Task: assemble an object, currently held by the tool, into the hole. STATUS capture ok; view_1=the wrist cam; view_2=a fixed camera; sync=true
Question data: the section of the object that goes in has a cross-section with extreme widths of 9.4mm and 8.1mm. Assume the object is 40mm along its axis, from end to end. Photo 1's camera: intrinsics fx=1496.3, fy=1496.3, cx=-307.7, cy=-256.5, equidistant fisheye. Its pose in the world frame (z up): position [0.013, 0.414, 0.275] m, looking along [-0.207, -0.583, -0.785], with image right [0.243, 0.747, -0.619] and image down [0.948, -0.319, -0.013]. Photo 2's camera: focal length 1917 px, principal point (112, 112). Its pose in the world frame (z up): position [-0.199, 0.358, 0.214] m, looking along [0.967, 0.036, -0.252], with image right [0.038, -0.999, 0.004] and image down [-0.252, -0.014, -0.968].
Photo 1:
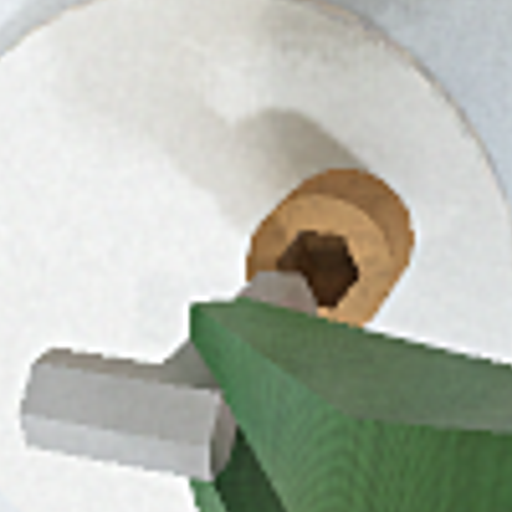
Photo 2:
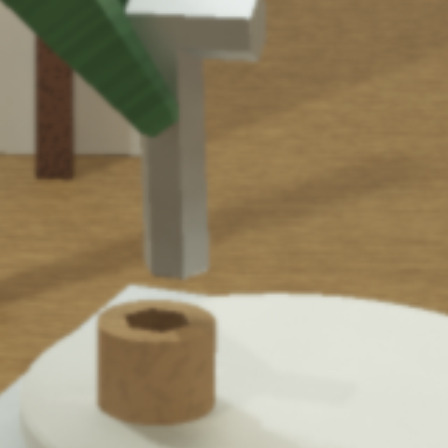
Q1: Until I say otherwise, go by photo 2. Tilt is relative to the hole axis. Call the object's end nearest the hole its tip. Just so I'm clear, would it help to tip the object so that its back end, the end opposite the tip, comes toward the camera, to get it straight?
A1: No
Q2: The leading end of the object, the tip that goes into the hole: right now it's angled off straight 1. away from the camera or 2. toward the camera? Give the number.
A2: 1
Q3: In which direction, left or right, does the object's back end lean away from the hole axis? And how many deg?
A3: 3 degrees left
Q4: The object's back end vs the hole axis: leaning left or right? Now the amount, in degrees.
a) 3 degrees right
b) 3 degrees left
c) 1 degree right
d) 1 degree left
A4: b
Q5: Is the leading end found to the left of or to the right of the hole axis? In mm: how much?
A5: 2.7 mm right
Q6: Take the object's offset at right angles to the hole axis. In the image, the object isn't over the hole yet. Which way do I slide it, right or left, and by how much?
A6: Left, 2.7 mm
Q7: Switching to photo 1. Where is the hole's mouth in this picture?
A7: (317, 269)
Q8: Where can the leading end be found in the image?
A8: (279, 308)
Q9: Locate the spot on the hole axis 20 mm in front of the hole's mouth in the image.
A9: (264, 330)
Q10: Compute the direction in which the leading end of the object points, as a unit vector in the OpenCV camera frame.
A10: [0.60, 0.07, 0.80]
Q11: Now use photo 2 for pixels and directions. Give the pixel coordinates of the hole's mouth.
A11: (156, 320)
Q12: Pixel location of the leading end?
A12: (176, 269)
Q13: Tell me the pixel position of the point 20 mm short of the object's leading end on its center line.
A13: (172, 132)
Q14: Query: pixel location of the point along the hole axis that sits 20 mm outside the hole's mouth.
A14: (158, 183)
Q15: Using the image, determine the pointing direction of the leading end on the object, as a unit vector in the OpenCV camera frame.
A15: [0.04, 0.96, 0.29]
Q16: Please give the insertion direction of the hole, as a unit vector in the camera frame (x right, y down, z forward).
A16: [0.00, 0.97, 0.25]
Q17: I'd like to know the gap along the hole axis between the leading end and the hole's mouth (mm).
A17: 7.0
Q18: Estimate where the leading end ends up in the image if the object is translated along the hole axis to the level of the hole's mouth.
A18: (176, 316)
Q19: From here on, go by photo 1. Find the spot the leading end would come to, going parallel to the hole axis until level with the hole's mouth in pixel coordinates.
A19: (297, 287)
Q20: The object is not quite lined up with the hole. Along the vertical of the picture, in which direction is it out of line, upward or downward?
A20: Downward
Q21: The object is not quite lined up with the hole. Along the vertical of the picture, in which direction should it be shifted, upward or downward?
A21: Upward
